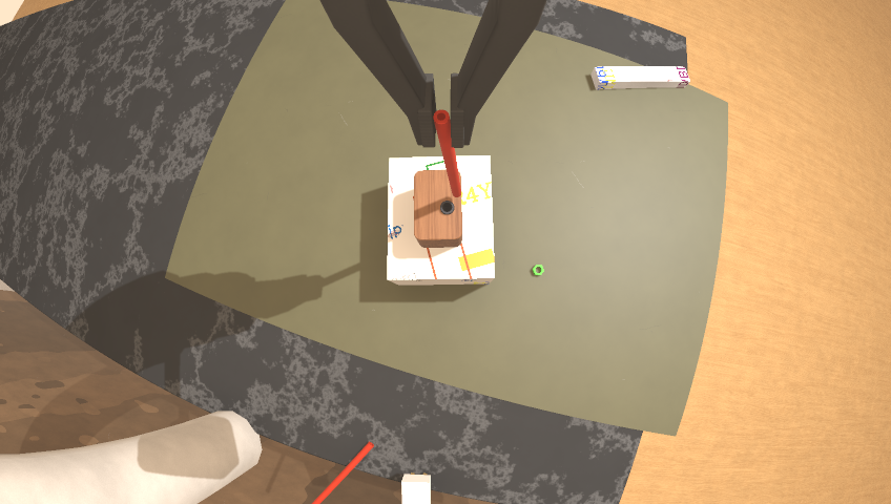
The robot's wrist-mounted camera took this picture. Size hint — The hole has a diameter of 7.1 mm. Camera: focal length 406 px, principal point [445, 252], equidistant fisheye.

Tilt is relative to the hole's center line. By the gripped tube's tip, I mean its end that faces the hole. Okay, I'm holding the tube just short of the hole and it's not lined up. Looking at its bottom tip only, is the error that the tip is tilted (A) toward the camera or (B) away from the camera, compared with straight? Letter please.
B

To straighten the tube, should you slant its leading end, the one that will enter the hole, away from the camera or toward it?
toward

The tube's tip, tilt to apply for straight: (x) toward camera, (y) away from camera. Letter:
x

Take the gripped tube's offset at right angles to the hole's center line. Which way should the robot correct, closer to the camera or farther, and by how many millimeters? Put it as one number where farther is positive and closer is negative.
-7.5 mm

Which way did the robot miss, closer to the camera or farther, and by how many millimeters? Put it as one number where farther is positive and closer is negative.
+7.5 mm

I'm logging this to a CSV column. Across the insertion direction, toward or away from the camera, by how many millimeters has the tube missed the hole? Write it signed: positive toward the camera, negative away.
-7.5

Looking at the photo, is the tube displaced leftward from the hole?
No

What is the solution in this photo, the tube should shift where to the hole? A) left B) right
A

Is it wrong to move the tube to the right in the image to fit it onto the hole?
Yes

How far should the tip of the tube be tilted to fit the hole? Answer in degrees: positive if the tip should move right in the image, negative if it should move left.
-3°
